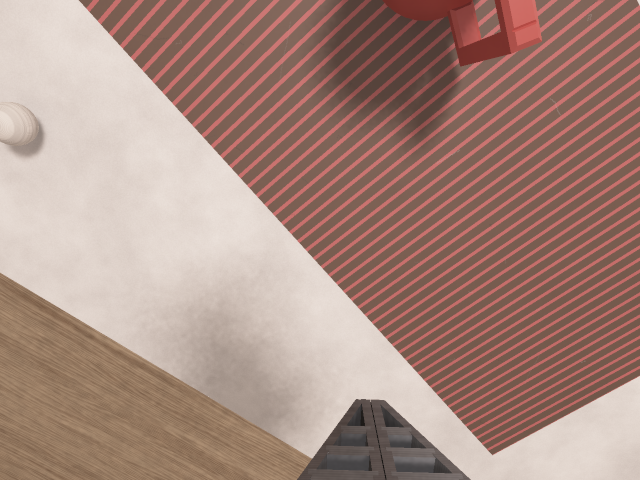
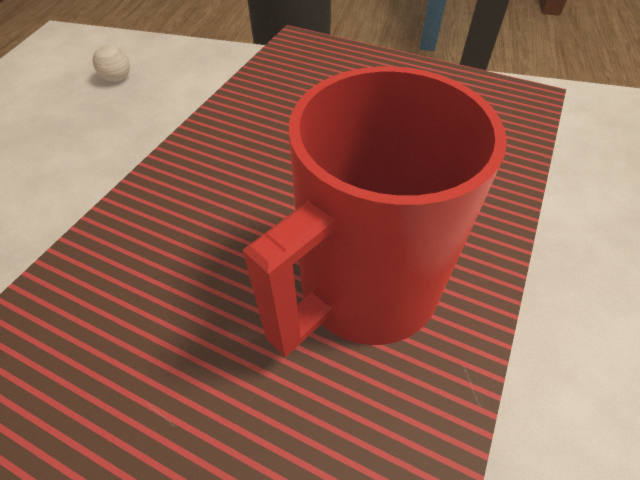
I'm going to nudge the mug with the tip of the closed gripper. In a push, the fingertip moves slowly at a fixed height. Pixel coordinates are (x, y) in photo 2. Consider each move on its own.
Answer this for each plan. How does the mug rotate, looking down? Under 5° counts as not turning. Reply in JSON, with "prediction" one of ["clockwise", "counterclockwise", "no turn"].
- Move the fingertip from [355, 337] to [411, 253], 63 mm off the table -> {"prediction": "counterclockwise"}
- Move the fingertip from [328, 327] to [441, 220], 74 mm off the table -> {"prediction": "counterclockwise"}
